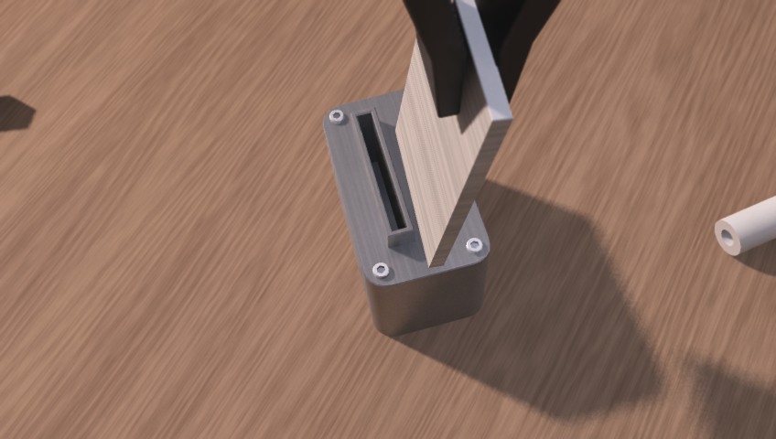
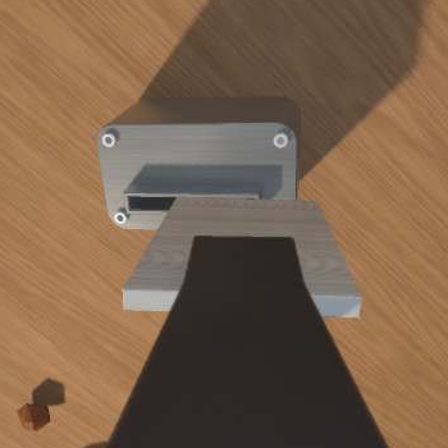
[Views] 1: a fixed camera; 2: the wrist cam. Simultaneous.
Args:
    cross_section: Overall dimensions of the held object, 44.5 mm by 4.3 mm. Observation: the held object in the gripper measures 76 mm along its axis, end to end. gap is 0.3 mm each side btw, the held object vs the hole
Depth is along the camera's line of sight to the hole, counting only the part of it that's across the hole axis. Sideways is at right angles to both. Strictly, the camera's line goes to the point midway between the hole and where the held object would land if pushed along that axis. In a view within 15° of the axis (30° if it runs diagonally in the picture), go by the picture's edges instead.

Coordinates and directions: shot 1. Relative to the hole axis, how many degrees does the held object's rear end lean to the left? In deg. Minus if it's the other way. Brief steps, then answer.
Leading end at [418, 195]
50 mm back along its center line: [450, 97]
If it were straight, that would be at [413, 85]
The difference has a component of 35.3 px to the right
At about 4.35 px/mm, that's 35.3 / 4.35 = 8.1 mm
Its rear end leans asin(8.1 / 50) = 9° that way, so its leading end points to the left
Answer: -9
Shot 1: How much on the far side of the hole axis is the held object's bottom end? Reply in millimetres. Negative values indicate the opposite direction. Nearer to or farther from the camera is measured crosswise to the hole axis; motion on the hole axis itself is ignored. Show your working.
Shot 1: leading end at [418, 195], hole at [380, 168]
Shot 2: leading end at [247, 205], hole at [190, 204]
Let g be the gap along the axis, d the offset away from shot 1's camera, and s the offset to the right in shot 1
s ≈ 10.5 mm
In shot 1 it looks -9.1 mm out along the axis: 0.54 g + 0.84 d - 0.03 s = -9.1
In shot 2 it looks 15.7 mm across the axis (right is positive): -0.94 d - 0.33 s = 15.7
Solving: g = 15.4 mm, d = -20.4 mm
Answer: -20.4
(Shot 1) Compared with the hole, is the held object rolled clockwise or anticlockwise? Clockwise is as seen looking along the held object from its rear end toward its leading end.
Clockwise
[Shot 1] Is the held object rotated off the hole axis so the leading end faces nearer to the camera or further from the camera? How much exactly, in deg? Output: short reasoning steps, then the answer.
Leading end at [418, 195]
50 mm back along its center line: [450, 97]
If it were straight, that would be at [413, 85]
The difference has a component of 13.0 px nearer to the camera
At about 3.47 px/mm, that's 13.0 / 3.47 = 3.7 mm
Its rear end leans asin(3.7 / 50) = 4° that way, so its leading end points further from the camera
Answer: 4° further
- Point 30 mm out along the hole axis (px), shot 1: [374, 111]
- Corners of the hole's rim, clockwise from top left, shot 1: [356, 115], [371, 111], [407, 226], [391, 230]
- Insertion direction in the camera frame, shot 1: [0.06, 0.48, 0.87]
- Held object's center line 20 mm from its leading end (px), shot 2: [246, 222]
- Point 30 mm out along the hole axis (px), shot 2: [170, 242]
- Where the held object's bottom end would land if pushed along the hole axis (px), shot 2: [252, 188]
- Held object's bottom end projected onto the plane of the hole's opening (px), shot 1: [419, 221]
